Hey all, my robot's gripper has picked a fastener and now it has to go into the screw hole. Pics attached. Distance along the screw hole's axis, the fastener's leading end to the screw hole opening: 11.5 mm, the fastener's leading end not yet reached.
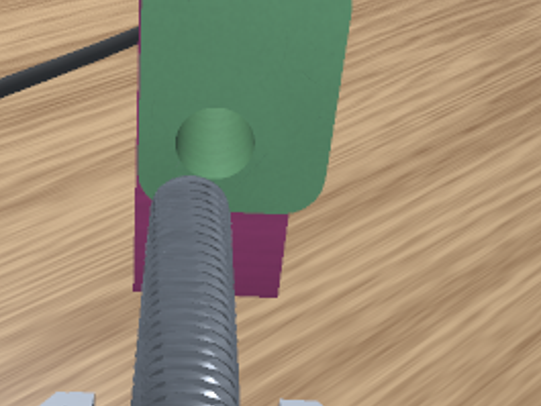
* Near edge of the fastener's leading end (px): [189, 174]
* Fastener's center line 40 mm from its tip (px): [186, 383]
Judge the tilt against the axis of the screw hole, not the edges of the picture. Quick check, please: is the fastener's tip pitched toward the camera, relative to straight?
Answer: No
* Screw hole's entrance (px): [215, 144]
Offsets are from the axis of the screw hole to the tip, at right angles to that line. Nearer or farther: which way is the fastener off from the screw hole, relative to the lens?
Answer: Farther
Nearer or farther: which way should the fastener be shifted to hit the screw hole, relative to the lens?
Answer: Nearer
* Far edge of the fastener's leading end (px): [190, 242]
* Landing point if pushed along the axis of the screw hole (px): [190, 171]
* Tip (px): [189, 209]
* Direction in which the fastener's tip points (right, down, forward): [0.02, -0.55, 0.84]
